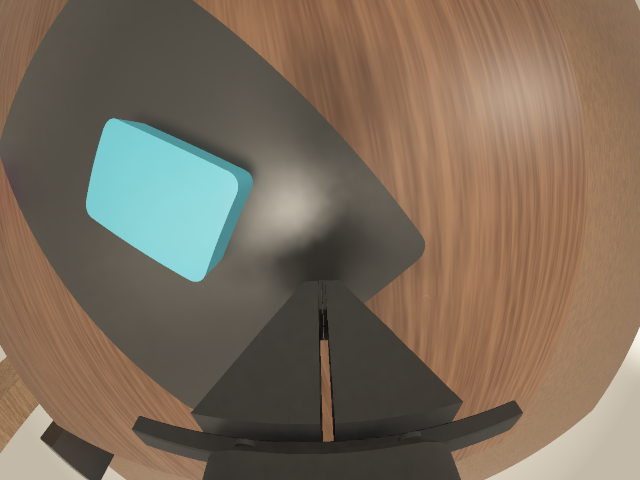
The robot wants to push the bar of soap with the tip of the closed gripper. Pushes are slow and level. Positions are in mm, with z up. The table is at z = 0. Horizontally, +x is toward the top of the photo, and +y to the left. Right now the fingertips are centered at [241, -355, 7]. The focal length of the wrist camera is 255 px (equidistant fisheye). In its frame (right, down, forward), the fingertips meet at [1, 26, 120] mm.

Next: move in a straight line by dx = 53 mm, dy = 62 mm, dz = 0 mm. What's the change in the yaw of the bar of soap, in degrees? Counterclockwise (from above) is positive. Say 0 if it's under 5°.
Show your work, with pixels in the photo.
The push goes from [322, 294] to [186, 186].
In the photo, it goes mostly left.
The center of mass is at [159, 193]. Projected to the push's height, it's at [164, 192].
The push's line passes above the center of mass.
Pushing left, above the center of mass, turns it counterclockwise.
Answer: 14

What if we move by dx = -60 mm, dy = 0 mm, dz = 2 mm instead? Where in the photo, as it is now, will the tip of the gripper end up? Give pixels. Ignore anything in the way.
[321, 381]
